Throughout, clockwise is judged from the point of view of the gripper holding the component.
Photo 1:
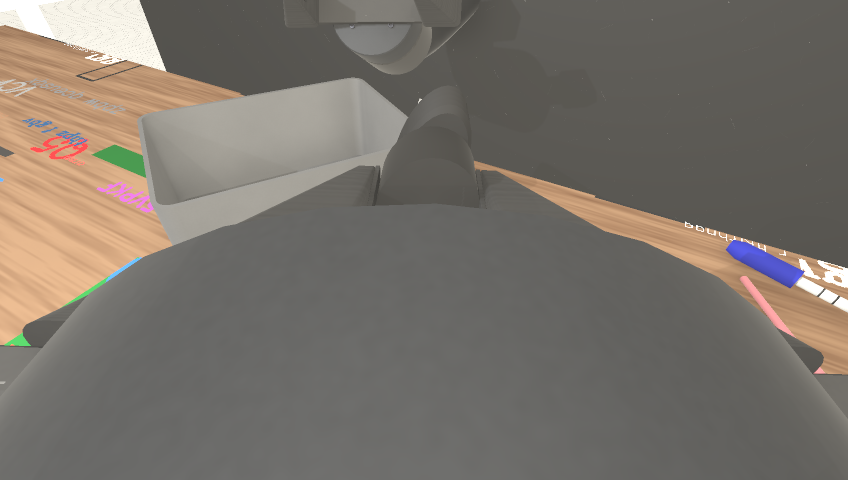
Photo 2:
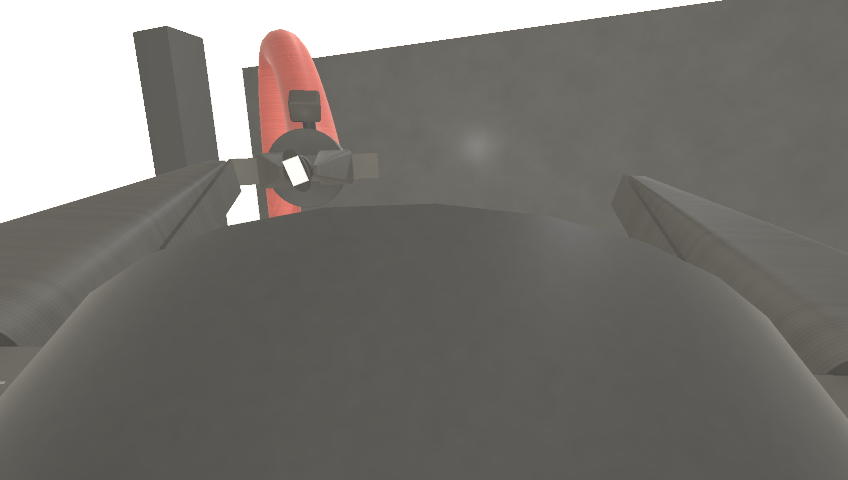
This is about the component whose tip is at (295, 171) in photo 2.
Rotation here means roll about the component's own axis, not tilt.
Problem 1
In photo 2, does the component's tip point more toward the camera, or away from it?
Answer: toward

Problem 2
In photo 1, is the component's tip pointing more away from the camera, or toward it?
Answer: away

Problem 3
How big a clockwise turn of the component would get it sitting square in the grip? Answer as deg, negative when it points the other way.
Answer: -18

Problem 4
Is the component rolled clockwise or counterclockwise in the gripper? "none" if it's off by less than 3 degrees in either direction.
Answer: clockwise
